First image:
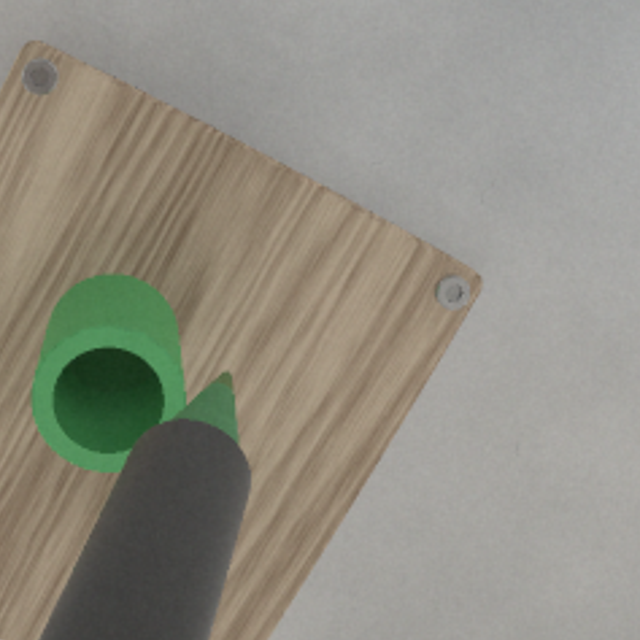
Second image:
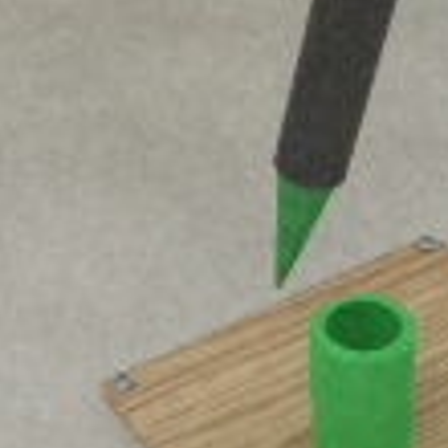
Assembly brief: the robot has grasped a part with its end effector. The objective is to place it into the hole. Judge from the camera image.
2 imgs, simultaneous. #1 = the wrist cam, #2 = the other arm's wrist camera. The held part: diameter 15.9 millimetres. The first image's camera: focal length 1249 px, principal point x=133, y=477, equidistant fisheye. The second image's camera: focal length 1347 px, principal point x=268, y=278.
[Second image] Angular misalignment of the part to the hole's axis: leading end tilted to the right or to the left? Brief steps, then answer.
Leading end at x=278, y=286
50 mm back along its center line: x=327, y=100
If it were straight, that would be at x=271, y=94
The difference has a component of 55.8 px to the right
At about 4.95 px/mm, that's 55.8 / 4.95 = 11.3 mm
Its rear end leans asin(11.3 / 50) = 13° that way, so its leading end points to the left
Answer: Left
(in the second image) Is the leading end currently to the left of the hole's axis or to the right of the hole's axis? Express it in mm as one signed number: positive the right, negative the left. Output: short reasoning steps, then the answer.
Leading end at x=278, y=286, hole at x=363, y=325
Gap along the axis ≈ 10.0 mm
Pushed straight in, it lands at x=279, y=320
Its miss has a component of 83.9 px to the left
Scale that way ≈ 4.37 px/mm
Offset = 83.9 / 4.37 = 19.2 mm
Answer: -19.2
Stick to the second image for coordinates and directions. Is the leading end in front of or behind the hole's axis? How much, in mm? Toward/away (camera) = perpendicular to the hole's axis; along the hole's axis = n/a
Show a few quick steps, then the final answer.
The second image: leading end at x=278, y=286, hole at x=363, y=325
The first image: leading end at x=226, y=376, hole at x=108, y=401
Let g be the gap along the axis, d the offset away from the second image's camera, and s the offset to the right in the second image
s ≈ -19.2 mm
In the second image it looks 8.3 mm out along the axis: 0.76 g + 0.65 d + 0.03 s = 8.3
In the first image it looks -4.9 mm out along the axis: 0.32 g + 0.81 d + 0.5 s = -4.9
Solving: g = 10.1 mm, d = 1.8 mm
Answer: Behind, 1.8 mm
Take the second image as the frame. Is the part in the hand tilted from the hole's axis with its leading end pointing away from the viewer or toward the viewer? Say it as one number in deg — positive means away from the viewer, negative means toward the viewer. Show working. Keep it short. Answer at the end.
If it were straight, the part would be seen about 51° from end-on
It's seen about 51° from end-on
Its rear end leans 51 - 51 = 0°
Answer: 0
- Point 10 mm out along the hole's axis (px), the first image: x=107, y=422
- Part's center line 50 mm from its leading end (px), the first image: x=163, y=542
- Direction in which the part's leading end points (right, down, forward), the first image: [0.21, -0.45, 0.87]
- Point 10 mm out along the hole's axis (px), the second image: x=363, y=291
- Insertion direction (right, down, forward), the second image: [0.03, 0.78, 0.62]
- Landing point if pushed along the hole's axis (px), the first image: x=222, y=357
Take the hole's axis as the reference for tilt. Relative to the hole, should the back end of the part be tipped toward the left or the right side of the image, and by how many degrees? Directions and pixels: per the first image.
Toward the right side, 12 degrees
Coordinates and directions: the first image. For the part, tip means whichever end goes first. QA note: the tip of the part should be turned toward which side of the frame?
Left
